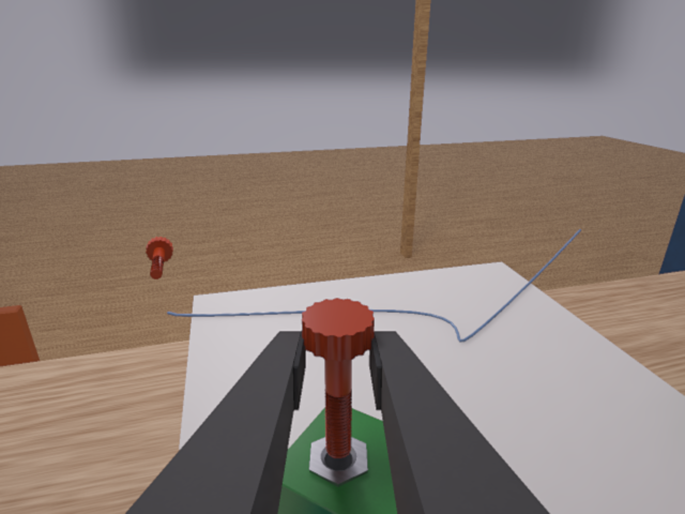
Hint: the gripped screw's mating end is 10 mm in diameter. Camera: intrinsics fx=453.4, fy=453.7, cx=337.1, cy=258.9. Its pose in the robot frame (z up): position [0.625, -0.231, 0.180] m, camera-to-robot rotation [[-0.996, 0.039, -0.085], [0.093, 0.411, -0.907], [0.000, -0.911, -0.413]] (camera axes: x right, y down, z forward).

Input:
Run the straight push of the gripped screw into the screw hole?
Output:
Yes. It's lined up and straight, so push it straight in.
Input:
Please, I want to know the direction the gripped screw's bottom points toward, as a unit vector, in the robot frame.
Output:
[0.00, 0.00, -1.00]
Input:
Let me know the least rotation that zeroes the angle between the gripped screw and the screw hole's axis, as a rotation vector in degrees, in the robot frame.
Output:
[0, 0, 0]
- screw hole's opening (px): (338, 456)
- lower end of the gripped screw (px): (338, 448)
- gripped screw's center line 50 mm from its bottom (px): (338, 338)
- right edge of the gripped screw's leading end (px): (351, 448)
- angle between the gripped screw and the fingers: 76.8°
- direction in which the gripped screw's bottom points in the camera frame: [0.00, 0.91, 0.41]
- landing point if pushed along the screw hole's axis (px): (338, 456)
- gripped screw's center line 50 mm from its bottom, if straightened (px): (338, 338)
